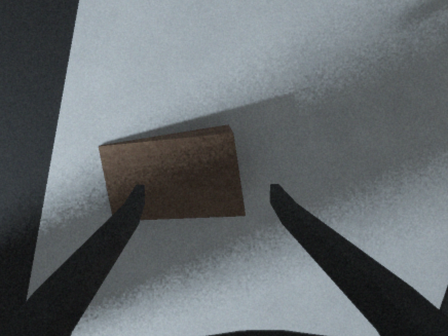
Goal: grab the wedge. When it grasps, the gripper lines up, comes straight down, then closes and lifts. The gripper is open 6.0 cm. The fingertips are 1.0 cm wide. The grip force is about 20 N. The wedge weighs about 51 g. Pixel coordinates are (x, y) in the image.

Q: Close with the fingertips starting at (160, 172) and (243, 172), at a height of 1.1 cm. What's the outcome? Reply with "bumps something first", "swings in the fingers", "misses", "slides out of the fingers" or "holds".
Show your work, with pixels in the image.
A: Way in: a finger hits the wedge at (160, 167).
Answer: bumps something first
